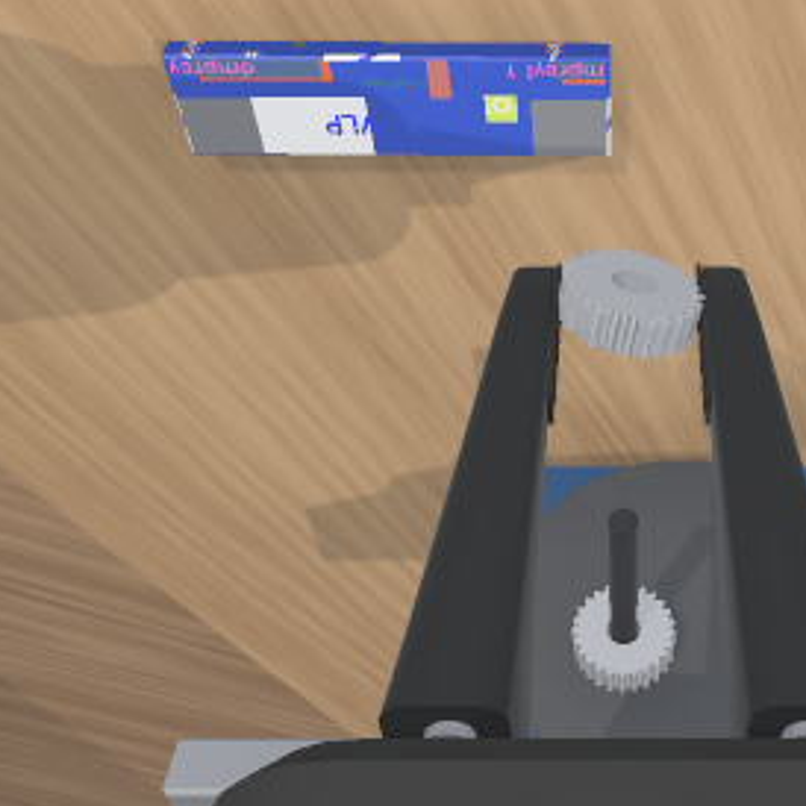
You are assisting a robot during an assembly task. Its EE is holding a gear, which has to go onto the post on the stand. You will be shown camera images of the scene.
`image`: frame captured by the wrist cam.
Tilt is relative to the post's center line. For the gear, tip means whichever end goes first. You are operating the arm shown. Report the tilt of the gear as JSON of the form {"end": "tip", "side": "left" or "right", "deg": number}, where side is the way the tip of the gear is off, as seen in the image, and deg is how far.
{"end": "tip", "side": "left", "deg": 12}
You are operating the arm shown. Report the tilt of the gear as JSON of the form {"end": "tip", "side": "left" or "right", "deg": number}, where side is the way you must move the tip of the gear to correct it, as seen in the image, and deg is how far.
{"end": "tip", "side": "right", "deg": 12}
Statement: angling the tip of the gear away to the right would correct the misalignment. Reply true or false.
true
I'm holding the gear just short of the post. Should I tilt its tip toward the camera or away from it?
Away from the camera.
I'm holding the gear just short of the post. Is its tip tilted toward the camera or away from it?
Toward the camera.
